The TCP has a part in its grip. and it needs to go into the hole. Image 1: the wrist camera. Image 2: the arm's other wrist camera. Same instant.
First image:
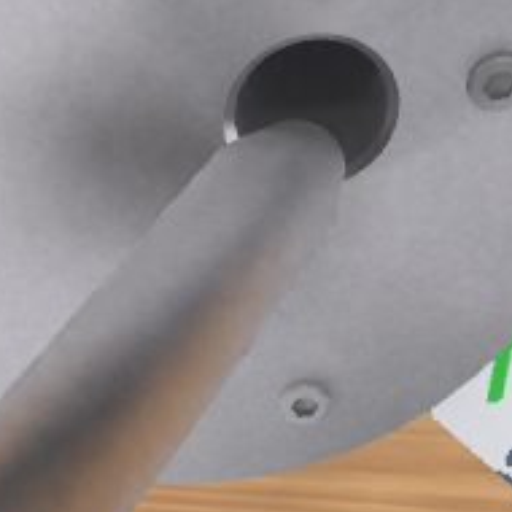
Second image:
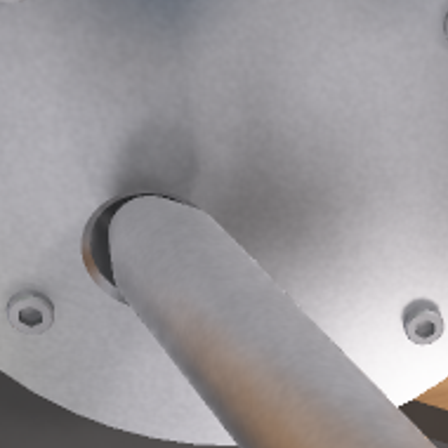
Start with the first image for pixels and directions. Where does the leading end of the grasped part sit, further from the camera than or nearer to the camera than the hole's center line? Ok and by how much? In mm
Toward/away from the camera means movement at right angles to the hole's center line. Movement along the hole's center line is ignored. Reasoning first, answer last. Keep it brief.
The first image: leading end at [296, 165], hole at [309, 114]
The second image: leading end at [148, 234], hole at [152, 251]
Let g be the gap along the axis, d the offset away from the first image's camera, and s the offset to the right in the first image
s ≈ -1.0 mm
In the first image it looks 4.0 mm out along the axis: 0.43 g + 0.9 d + 0.01 s = 4.0
In the second image it looks -1.7 mm out along the axis: 0.48 g - 0.82 d + 0.33 s = -1.7
Solving: g = 2.6 mm, d = 3.2 mm
Answer: further, 3.2 mm
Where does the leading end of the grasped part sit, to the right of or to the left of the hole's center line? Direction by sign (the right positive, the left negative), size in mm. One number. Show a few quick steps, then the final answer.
Leading end at [296, 165], hole at [309, 114]
Gap along the axis ≈ 2.6 mm
Pushed straight in, it lands at [296, 151]
Its miss has a component of 12.2 px to the left
Scale that way ≈ 12.55 px/mm
Offset = 12.2 / 12.55 = 1.0 mm
Answer: -1.0
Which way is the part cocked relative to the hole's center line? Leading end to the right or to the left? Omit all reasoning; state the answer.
right
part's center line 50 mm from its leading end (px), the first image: [28, 501]
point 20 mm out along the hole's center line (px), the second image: [157, 356]
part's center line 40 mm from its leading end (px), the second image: [316, 427]
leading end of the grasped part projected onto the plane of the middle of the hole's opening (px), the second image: [148, 222]
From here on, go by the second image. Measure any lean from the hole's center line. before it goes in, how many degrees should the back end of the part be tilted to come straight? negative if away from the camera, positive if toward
-5°
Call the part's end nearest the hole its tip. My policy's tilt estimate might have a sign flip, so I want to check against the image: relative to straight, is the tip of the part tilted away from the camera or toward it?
The tip is tilted away from the camera.
